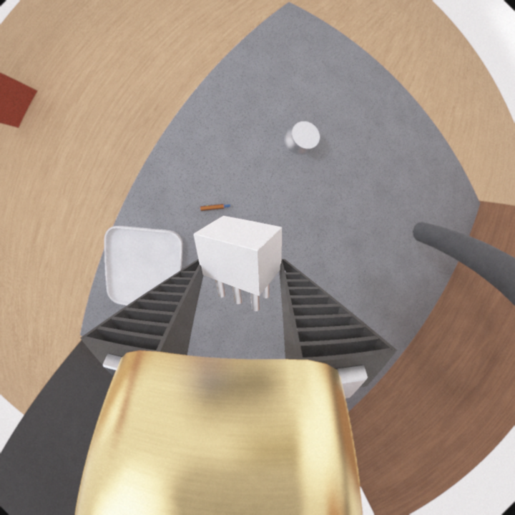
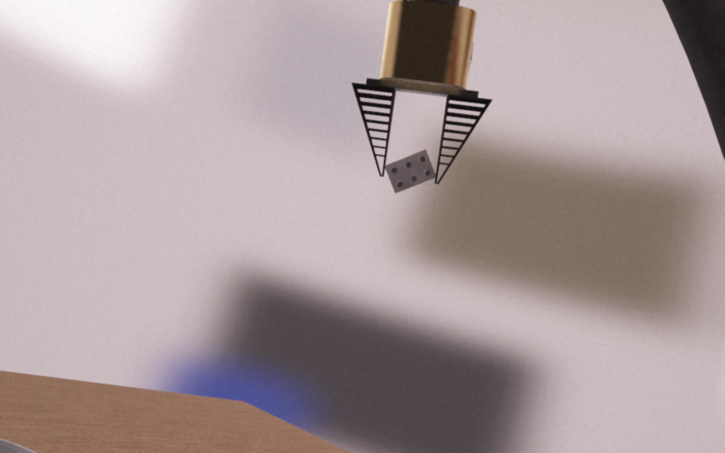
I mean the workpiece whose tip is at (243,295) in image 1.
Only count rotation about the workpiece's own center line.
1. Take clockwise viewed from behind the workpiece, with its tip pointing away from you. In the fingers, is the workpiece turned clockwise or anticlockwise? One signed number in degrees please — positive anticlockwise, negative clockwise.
-29

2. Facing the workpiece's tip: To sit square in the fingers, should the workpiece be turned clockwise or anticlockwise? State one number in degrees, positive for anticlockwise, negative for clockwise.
-29

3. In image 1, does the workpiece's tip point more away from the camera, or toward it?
Away

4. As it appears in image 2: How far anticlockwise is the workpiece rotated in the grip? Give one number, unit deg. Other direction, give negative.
29
